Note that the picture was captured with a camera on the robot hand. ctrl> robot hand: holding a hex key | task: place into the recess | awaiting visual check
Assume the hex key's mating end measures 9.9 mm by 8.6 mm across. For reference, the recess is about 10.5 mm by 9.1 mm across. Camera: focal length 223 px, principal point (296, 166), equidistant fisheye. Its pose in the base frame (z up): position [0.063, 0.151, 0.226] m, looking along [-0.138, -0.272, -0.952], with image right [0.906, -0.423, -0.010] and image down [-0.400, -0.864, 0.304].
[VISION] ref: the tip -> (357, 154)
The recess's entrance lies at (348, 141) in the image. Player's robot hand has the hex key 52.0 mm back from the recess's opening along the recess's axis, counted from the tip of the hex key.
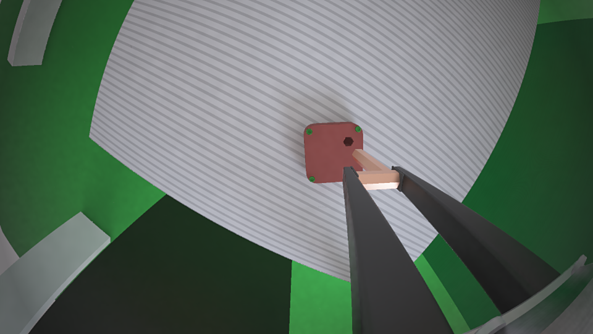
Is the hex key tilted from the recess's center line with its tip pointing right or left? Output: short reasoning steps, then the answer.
Tip at (357, 154)
50 mm back along its center line: (386, 177)
If it were straight, that would be at (380, 178)
The difference has a component of 5.8 px right
At about 1.68 px/mm, that's 5.8 / 1.68 = 3.5 mm
Its rear end leans asin(3.5 / 50) = 4° that way, so its tip points left
Answer: Left
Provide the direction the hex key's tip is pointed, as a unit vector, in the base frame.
[-0.06, 0.03, -1.00]
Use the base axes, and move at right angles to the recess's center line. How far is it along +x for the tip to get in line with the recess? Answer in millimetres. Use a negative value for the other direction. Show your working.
Move right ≈ 4.2 mm, along [0.91, -0.42, 0.00]
Move down in the image ≈ 0.5 mm, along [-0.42, -0.91, 0.00]
x: 4.2 × 0.91 + 0.5 × -0.42 = 3.6 mm
Answer: 3.6
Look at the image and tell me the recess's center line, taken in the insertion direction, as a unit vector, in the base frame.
[0.00, 0.00, -1.00]
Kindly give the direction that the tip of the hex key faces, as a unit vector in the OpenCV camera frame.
[-0.06, -0.30, 0.95]
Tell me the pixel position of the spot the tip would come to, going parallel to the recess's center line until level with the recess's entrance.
(344, 141)
